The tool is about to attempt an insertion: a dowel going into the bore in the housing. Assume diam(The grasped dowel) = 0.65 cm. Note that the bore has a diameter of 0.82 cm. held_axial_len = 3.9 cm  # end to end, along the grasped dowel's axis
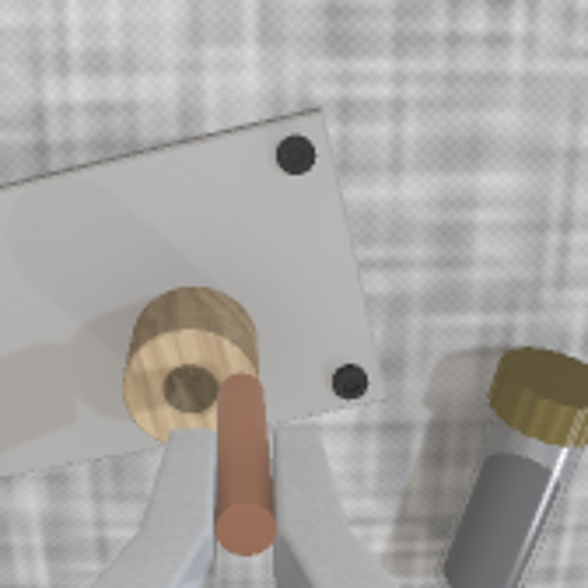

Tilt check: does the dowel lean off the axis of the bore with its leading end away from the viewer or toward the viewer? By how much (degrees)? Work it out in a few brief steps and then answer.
Leading end at (240, 394)
30 mm back along its center line: (244, 492)
If it were straight, that would be at (240, 523)
The difference has a component of 29.2 px toward the viewer
At about 7.05 px/mm, that's 29.2 / 7.05 = 4.1 mm
Its rear end leans asin(4.1 / 30) = 8° that way, so its leading end points away from the viewer
=> 8° away

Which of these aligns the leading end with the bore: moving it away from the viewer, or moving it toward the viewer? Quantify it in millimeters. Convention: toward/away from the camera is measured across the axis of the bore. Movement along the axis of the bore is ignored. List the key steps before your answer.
Leading end at (240, 394), bore at (190, 392)
Gap along the axis ≈ 8.4 mm
Pushed straight in, it lands at (241, 366)
Its miss has a component of 28.2 px toward the viewer
Scale that way ≈ 5.93 px/mm
Offset = 28.2 / 5.93 = 4.8 mm
=> 4.8 mm away

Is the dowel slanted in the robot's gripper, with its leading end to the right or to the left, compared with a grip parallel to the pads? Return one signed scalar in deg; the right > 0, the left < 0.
-1

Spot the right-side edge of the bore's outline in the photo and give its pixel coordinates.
(217, 393)

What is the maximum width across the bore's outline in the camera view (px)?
55

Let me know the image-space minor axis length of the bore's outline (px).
48

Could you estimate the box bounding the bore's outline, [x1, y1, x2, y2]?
[162, 367, 217, 415]

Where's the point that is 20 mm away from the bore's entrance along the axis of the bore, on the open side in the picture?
(183, 466)

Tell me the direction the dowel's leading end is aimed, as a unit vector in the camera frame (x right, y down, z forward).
[-0.02, -0.22, 0.98]

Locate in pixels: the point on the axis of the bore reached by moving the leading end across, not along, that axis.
(187, 421)
